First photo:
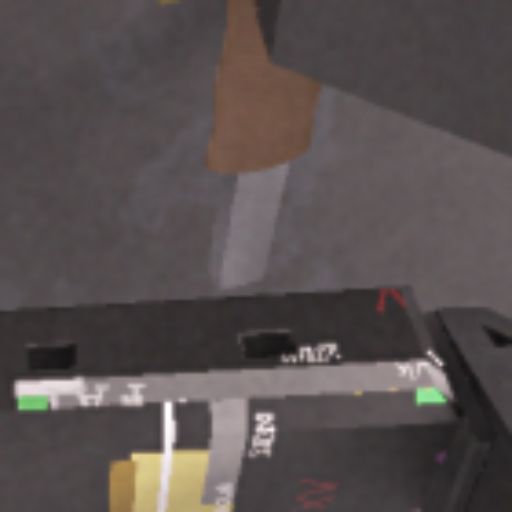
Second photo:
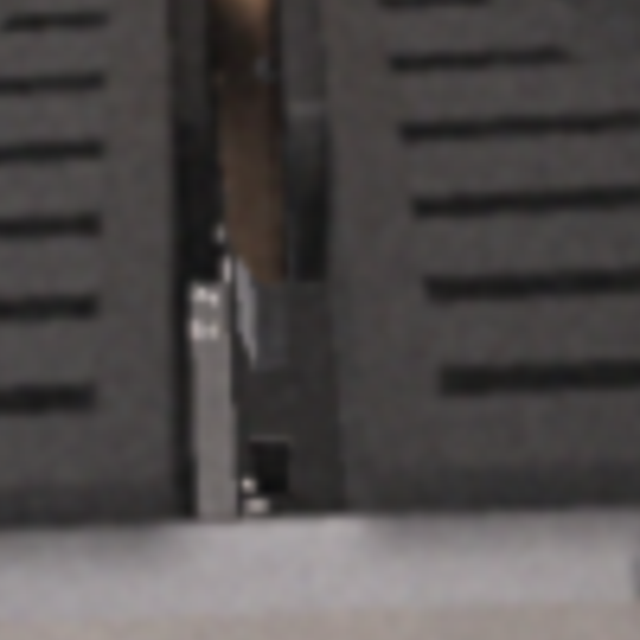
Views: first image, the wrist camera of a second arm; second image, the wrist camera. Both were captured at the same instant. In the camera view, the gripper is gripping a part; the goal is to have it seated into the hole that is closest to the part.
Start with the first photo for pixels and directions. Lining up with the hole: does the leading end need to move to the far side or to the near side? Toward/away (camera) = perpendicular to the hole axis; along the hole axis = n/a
Far side
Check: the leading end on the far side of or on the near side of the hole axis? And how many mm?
2.0 mm to the near side
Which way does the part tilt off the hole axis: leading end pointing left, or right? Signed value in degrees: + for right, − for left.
-1
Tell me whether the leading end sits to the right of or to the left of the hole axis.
Left
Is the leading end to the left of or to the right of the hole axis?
Left
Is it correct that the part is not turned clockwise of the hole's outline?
Yes
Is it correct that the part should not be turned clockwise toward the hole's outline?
No
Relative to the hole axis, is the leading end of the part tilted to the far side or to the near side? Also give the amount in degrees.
2° to the far side
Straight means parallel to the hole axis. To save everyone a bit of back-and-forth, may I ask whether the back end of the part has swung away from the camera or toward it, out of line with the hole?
Toward
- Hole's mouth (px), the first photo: (267, 343)
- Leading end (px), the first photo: (235, 276)
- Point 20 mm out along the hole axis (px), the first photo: (299, 195)
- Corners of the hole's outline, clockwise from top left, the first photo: (240, 333), (289, 330), (295, 354), (245, 357)
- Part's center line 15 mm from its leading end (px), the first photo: (257, 153)
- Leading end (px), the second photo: (263, 348)
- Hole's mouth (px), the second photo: (272, 467)
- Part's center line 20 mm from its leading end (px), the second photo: (254, 198)
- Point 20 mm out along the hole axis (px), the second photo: (276, 334)
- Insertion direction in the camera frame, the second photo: [0.04, 0.70, 0.71]
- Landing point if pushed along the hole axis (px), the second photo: (262, 420)
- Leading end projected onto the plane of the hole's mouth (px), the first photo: (223, 351)
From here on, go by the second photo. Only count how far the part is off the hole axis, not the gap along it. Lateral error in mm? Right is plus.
-1.0 mm
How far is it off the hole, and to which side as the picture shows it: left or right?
1.0 mm to the left
